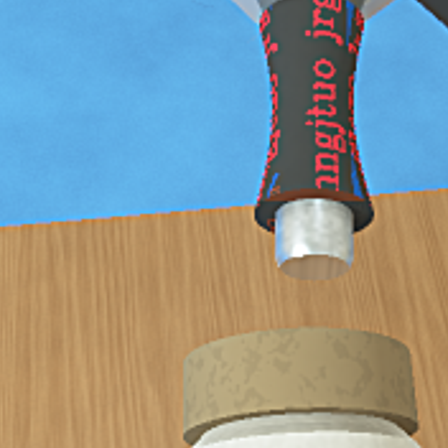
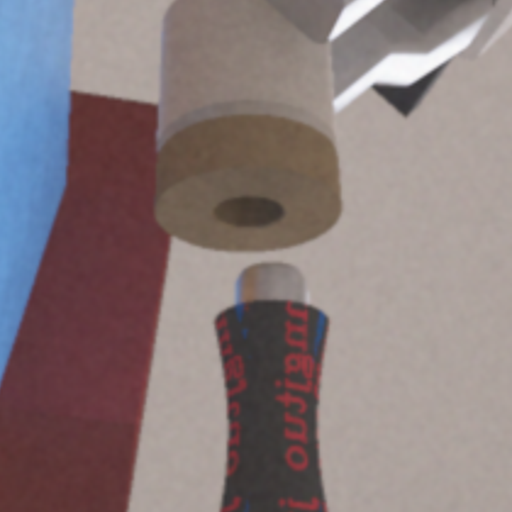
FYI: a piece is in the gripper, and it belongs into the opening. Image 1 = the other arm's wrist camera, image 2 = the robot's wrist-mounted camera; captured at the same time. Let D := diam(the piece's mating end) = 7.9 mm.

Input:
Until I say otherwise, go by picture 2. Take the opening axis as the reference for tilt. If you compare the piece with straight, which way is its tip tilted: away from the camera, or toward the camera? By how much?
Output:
Away from the camera, 3 degrees
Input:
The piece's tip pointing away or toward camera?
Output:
away
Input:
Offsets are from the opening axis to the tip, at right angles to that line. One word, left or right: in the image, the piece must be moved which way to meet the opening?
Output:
left
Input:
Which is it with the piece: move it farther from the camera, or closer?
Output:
Move it farther from the camera, 2 mm.
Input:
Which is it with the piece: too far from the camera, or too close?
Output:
Too close to the camera, 2 mm.
